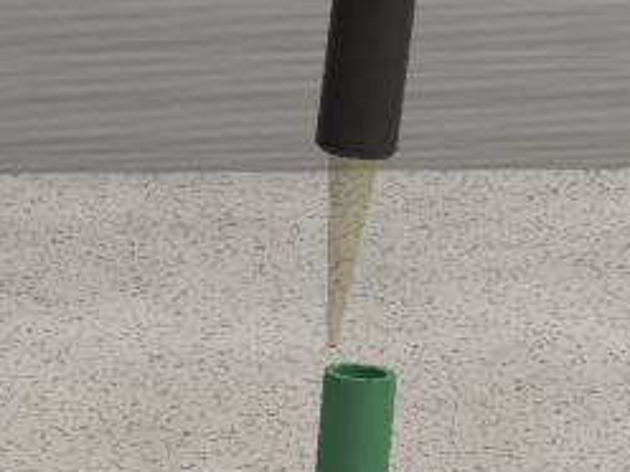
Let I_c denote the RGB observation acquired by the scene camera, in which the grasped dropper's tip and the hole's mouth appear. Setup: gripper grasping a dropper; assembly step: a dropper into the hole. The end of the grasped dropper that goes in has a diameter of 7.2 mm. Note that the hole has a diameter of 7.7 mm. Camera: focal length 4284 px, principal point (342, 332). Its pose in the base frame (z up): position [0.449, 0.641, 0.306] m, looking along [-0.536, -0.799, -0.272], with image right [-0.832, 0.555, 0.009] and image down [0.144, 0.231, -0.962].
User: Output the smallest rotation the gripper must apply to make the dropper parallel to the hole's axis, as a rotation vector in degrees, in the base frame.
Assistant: [0, 2, 0]
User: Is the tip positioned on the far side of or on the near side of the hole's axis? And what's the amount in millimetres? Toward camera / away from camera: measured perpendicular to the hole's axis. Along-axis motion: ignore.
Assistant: 2.3 mm to the near side
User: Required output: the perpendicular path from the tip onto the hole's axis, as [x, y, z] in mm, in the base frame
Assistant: [-4.9, 0.7, -0.4]
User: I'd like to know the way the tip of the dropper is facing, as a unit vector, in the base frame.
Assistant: [0.13, -0.01, -0.99]
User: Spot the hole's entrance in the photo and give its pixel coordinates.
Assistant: (360, 372)
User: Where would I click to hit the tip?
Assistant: (331, 345)
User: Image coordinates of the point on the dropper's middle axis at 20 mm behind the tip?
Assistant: (348, 206)
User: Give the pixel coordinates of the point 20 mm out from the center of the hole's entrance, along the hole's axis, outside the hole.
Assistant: (372, 233)
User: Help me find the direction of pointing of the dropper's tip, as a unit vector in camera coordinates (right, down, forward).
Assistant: [-0.12, 0.97, 0.21]
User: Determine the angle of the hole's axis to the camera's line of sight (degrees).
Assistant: 77
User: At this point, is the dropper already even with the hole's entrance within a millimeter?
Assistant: no
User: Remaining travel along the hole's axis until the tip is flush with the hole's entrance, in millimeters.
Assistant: 3.9 mm
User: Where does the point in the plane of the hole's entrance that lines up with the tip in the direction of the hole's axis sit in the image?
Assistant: (329, 373)
